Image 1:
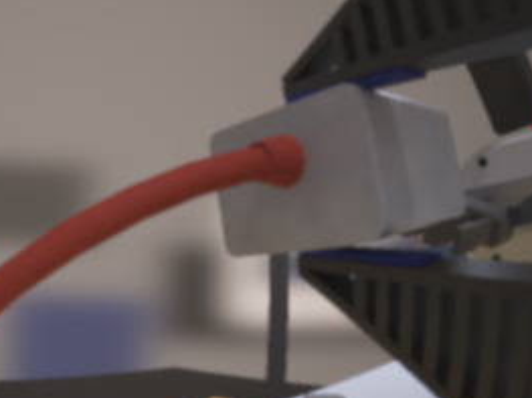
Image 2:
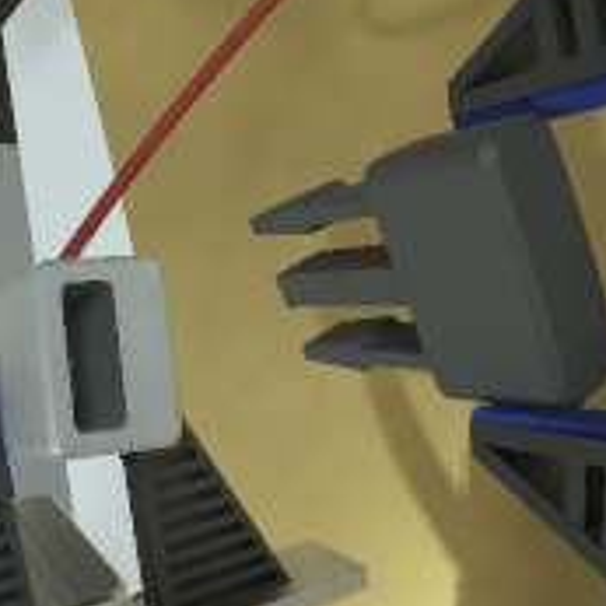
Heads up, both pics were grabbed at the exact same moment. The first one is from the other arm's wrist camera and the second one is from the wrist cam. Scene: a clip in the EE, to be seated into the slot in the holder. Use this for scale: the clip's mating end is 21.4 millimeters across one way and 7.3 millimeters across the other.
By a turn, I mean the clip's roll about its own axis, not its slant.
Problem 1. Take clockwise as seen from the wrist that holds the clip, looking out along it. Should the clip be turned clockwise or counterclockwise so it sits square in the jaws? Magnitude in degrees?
22° clockwise
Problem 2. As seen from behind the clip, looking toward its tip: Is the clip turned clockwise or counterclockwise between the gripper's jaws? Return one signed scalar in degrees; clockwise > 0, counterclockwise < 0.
-22
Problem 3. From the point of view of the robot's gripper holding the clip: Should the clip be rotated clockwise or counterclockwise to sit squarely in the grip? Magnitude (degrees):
22° clockwise
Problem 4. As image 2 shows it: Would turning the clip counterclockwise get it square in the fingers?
No
